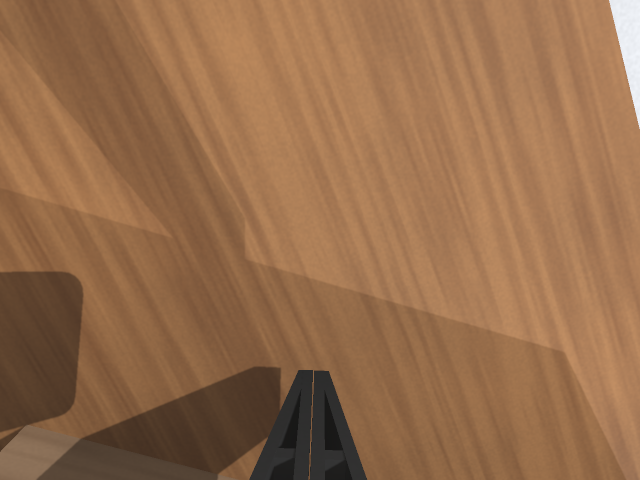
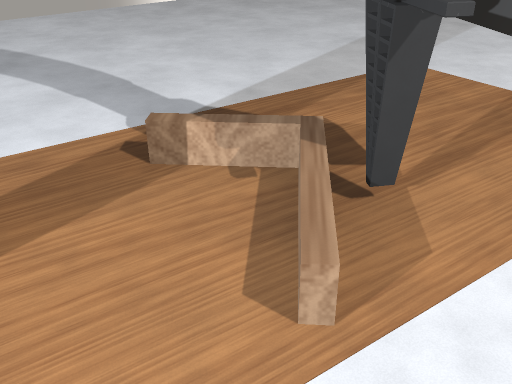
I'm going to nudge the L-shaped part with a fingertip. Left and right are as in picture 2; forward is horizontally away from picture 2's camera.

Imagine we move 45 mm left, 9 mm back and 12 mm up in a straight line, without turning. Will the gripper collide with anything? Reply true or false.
true
